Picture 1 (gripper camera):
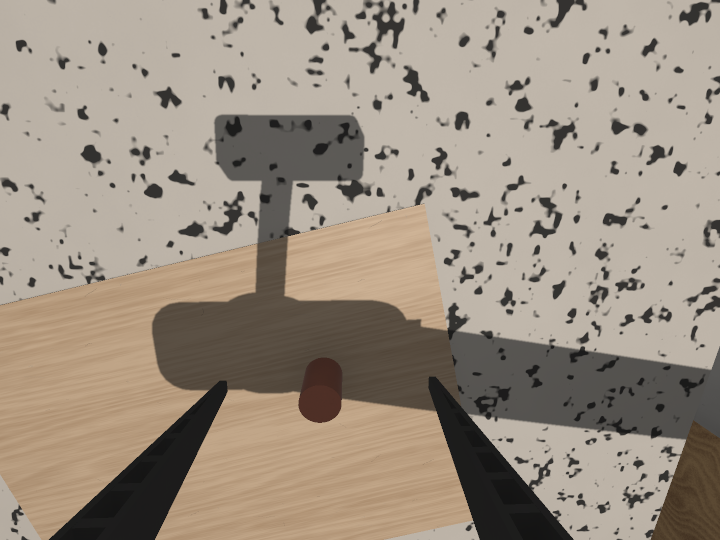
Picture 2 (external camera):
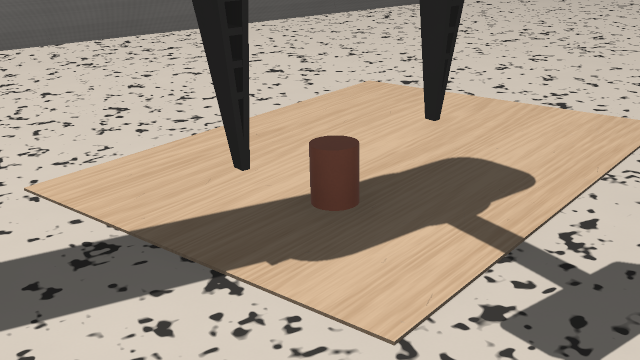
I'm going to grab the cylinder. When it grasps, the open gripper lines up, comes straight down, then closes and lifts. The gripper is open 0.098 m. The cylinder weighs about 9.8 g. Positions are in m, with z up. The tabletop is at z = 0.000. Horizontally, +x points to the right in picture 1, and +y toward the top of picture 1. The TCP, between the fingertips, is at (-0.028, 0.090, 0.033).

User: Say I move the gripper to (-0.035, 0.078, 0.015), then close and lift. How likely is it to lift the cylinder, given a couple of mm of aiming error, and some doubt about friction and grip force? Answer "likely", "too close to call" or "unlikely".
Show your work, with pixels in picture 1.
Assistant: Open fingertips: (227, 385) and (406, 381)
Their height above the table: 0.015 m
Way in: clear.
The fingers overlap it by 0.013 m from their tips.
Width at the pads: 0.021 m
Once gripped, the pads press on it head-on.
Weight: about 9.8 g
Center of mass: (322, 388), 0.004 m horizontally from the middle of where it's gripped
The pads can hold that.
Answer: likely

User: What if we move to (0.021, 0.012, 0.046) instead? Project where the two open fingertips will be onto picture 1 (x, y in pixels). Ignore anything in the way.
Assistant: (331, 533) and (521, 526)

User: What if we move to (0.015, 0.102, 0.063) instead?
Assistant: (308, 398) and (552, 393)
